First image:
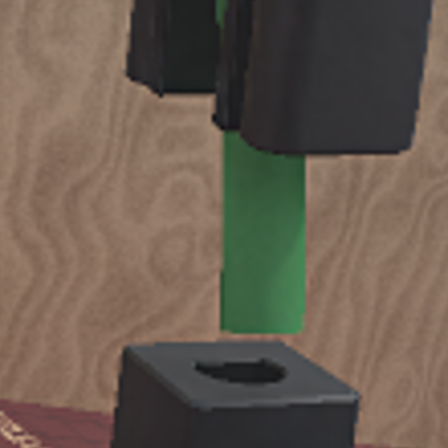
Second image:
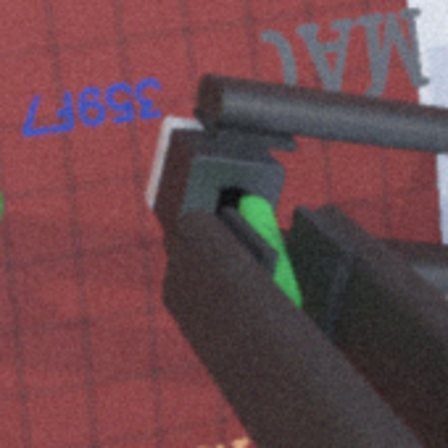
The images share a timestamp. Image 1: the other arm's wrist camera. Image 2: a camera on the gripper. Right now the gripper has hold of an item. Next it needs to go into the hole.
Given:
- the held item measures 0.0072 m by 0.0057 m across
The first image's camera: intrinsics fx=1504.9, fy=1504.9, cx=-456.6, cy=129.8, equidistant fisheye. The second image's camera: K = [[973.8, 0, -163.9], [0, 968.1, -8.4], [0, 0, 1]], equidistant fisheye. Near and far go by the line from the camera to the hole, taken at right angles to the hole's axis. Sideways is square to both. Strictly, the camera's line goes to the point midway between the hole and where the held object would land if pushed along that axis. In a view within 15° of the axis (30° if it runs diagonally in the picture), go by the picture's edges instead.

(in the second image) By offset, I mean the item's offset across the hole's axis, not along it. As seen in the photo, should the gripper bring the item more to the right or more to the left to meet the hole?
It should bring it more to the left.
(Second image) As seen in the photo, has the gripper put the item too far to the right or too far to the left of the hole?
It has put it too far to the right.
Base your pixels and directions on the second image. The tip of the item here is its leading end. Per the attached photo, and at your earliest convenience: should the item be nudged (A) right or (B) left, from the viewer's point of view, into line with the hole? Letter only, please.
B
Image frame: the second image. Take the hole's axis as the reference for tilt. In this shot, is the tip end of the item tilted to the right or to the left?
It's tilted to the right.
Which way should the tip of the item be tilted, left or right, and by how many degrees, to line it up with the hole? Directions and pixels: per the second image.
Left, 12 degrees
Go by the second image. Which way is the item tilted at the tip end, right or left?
Right
